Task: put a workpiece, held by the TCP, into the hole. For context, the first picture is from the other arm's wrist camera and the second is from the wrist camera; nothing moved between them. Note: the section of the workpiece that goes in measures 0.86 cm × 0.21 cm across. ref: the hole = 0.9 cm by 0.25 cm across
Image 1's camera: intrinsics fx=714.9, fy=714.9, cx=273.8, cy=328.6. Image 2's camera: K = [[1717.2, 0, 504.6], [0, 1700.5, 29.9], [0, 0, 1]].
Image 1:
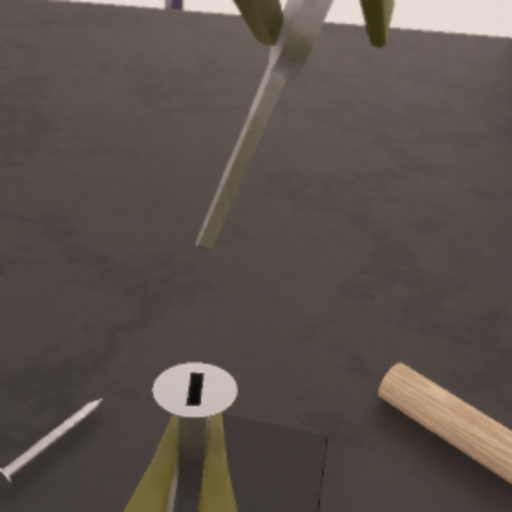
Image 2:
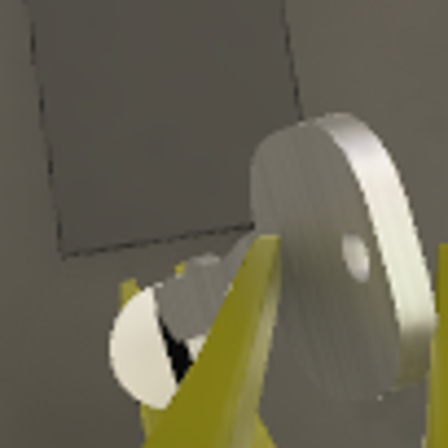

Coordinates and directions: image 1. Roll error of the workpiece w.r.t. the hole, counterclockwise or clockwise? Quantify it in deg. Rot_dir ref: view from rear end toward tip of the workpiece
clockwise, 1 deg
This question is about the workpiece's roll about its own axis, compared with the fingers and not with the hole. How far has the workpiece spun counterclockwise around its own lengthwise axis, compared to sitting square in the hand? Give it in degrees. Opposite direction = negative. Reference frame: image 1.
+21
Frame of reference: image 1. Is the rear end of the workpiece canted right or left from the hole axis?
right
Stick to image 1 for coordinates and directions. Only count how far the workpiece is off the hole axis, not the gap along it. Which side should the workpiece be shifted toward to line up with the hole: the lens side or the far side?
the lens side
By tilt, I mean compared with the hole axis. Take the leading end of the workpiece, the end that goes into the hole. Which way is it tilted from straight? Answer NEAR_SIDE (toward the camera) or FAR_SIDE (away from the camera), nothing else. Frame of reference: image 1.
FAR_SIDE
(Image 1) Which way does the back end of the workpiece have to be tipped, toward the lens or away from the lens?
Away from the lens
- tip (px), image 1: [201, 247]
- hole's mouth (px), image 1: [195, 389]
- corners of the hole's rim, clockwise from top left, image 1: [190, 372], [204, 373], [200, 406], [185, 405]
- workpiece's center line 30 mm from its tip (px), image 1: [276, 73]
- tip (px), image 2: [164, 298]
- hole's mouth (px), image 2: [176, 345]
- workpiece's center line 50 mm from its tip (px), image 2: [380, 248]
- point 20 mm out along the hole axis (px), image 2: [175, 344]
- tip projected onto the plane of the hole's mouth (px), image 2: [166, 305]
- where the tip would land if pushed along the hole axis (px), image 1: [199, 372]
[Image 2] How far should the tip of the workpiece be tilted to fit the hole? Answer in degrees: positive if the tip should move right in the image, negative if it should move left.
+19°
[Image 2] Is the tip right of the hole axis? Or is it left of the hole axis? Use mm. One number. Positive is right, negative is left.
-1.3
